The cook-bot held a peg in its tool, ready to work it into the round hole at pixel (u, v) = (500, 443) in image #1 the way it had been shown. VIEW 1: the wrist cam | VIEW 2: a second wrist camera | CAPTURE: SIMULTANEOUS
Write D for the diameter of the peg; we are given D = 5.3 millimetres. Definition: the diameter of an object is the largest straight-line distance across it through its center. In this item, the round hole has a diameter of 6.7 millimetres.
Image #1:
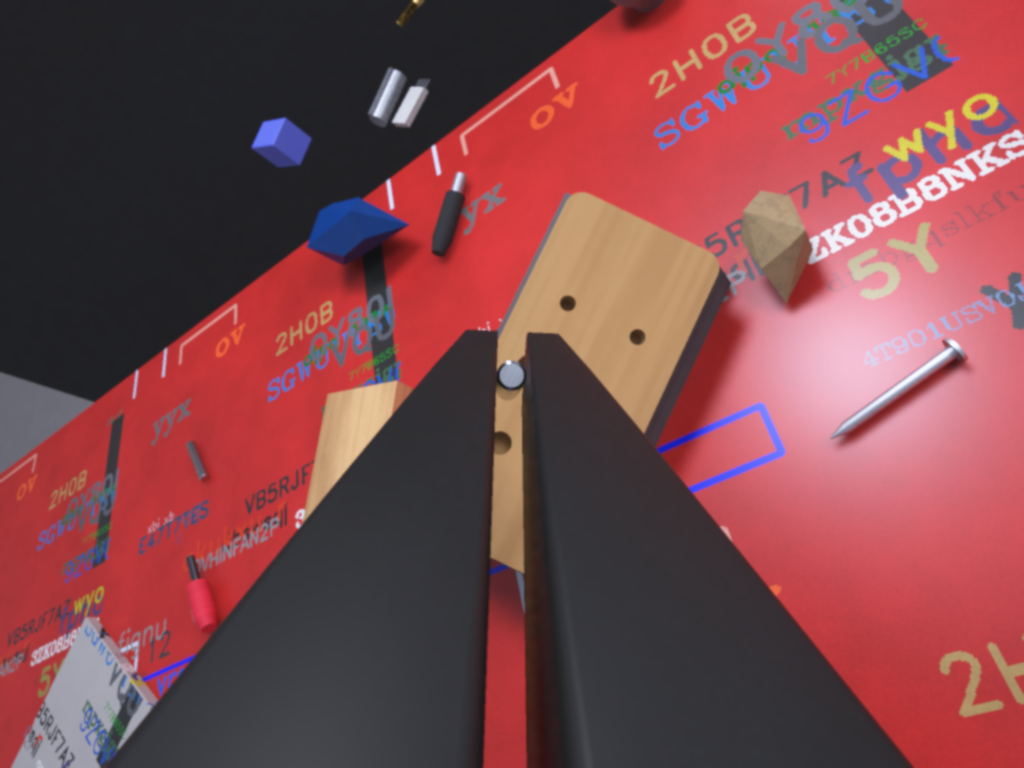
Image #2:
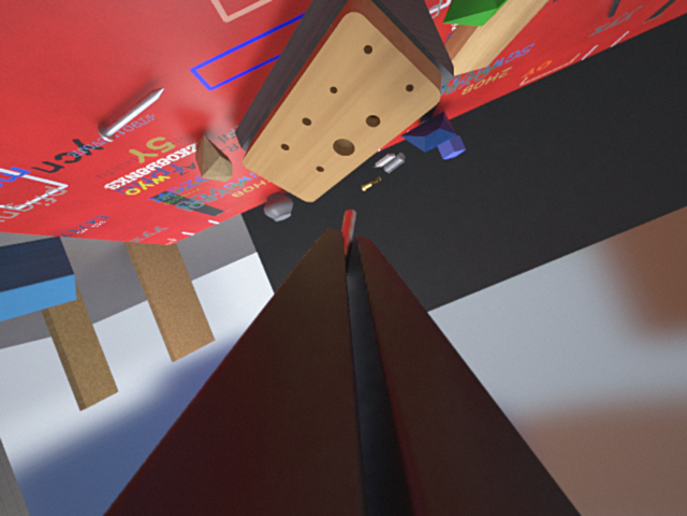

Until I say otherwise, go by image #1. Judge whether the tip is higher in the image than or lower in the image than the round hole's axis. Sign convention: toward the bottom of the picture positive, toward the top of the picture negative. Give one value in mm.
-12.0
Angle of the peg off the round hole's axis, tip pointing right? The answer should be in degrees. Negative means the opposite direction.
0.0
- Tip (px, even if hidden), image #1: (507, 388)
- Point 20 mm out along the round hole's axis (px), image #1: (501, 443)
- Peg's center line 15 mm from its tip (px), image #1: (509, 382)
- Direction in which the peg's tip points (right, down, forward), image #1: [-0.03, 0.08, 1.00]
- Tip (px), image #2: (351, 212)
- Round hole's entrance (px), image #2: (373, 121)
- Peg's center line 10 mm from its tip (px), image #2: (347, 232)
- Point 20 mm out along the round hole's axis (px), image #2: (367, 153)
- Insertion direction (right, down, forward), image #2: [0.16, -0.88, 0.45]
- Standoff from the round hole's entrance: 42.7 mm
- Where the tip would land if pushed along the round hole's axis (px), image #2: (364, 140)
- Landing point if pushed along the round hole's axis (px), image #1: (503, 400)
